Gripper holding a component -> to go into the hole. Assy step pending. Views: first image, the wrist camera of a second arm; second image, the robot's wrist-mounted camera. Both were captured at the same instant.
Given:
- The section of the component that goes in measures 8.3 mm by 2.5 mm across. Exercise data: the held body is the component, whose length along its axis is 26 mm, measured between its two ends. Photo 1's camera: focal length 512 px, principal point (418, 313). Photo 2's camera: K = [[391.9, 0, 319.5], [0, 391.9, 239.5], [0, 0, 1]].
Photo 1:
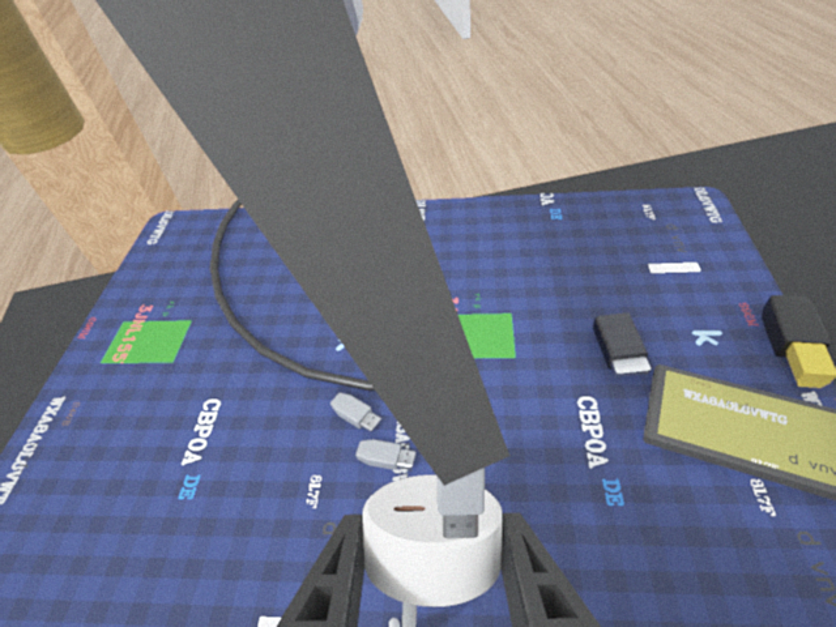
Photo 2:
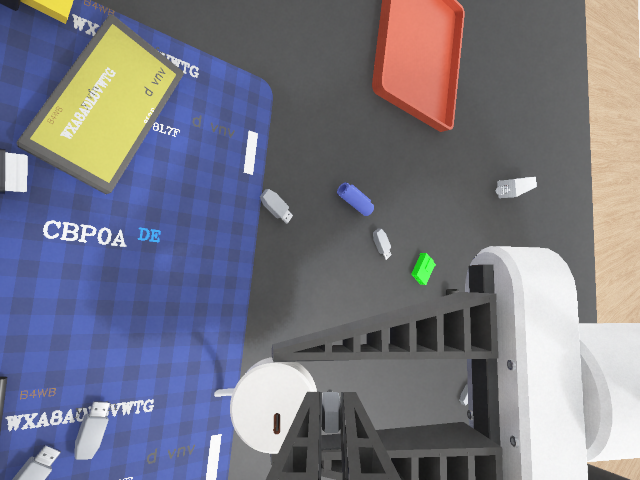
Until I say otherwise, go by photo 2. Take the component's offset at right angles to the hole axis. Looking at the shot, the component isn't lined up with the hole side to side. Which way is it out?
Right
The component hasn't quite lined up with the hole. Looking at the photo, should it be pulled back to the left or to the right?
It should be pulled back to the left.
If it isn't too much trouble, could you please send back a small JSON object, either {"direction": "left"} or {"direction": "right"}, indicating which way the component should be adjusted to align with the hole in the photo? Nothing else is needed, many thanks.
{"direction": "left"}
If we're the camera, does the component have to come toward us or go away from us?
away from us
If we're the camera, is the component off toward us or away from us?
toward us
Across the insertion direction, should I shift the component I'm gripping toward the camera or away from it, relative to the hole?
I should shift it away from the camera.
